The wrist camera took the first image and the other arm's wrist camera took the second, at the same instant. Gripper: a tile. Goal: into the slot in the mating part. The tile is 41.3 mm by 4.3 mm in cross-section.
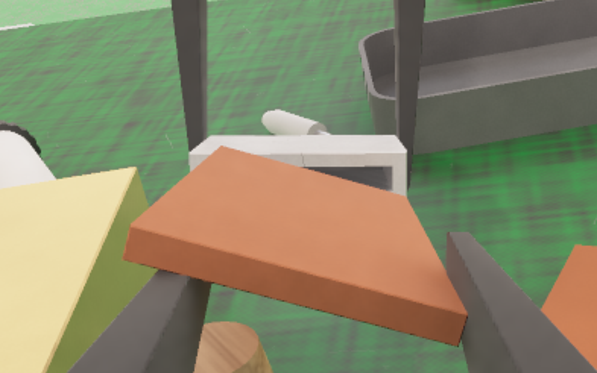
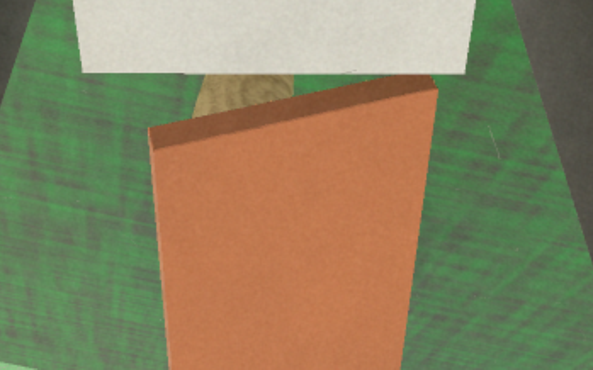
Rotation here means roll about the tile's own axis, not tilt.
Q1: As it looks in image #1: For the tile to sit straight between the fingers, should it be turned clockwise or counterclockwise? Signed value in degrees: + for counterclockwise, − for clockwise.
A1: 16
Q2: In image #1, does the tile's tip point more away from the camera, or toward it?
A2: away
